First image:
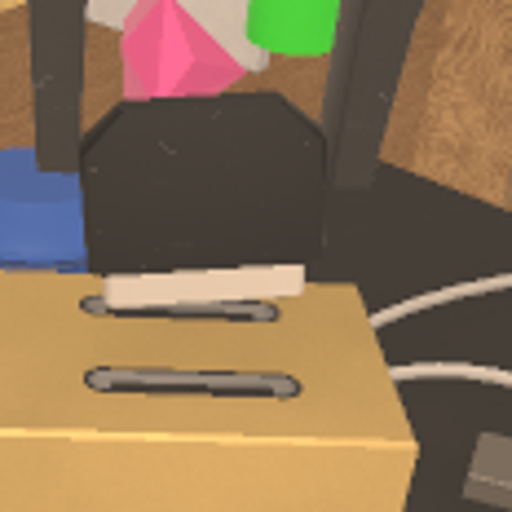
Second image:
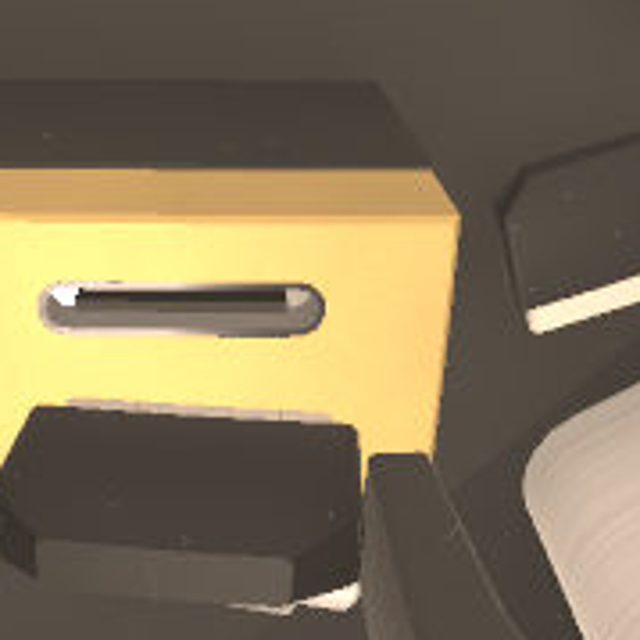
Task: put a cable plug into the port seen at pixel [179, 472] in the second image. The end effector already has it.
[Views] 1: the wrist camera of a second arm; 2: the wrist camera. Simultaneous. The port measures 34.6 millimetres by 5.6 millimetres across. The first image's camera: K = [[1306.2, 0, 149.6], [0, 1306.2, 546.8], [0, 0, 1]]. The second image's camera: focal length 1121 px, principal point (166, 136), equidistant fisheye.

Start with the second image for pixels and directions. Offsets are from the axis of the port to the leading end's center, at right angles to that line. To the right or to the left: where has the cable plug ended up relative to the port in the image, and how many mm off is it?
To the right, 2.4 mm
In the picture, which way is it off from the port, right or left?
right
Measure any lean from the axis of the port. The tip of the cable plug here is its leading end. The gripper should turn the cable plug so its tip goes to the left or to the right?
So the tip goes to the left.
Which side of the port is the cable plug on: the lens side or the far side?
the lens side
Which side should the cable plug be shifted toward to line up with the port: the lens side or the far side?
the far side
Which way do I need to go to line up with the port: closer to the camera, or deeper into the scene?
Deeper into the scene.
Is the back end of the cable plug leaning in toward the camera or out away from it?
toward
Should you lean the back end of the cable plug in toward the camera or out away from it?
away
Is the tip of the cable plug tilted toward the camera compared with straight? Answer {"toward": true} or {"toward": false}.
{"toward": false}
